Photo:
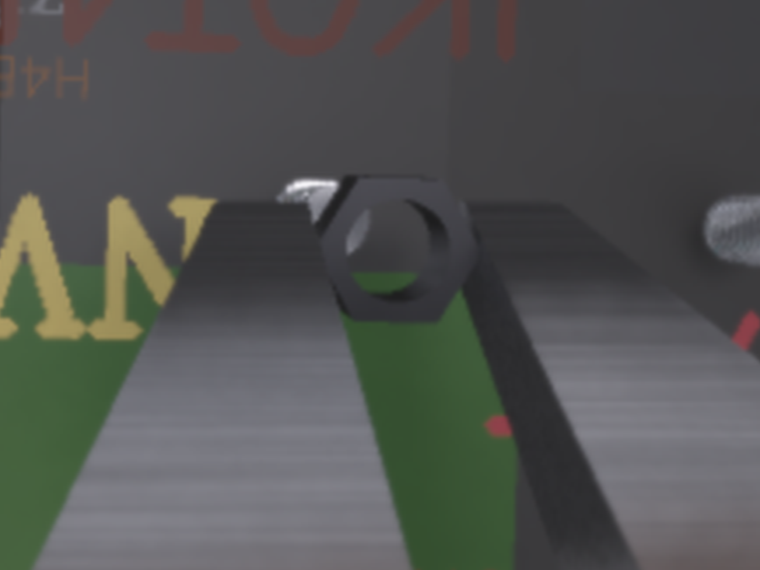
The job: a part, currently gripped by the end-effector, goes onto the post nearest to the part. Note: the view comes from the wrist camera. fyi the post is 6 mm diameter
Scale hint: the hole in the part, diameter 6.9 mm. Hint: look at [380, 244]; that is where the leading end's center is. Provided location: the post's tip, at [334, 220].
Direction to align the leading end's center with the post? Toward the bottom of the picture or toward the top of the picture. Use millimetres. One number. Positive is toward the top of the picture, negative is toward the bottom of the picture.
+1.3
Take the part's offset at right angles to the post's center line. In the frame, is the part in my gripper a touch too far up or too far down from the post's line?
down
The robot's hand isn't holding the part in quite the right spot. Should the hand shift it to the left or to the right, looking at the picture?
It should shift it to the left.
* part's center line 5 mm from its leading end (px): [398, 250]
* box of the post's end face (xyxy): [298, 183, 370, 257]
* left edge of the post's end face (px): [297, 220]
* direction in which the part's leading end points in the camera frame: [0.00, -0.04, 1.00]
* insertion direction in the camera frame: [-0.05, 0.00, 1.00]
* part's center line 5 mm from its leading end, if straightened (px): [402, 248]
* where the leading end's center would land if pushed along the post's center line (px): [346, 237]
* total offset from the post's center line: 1.7 mm
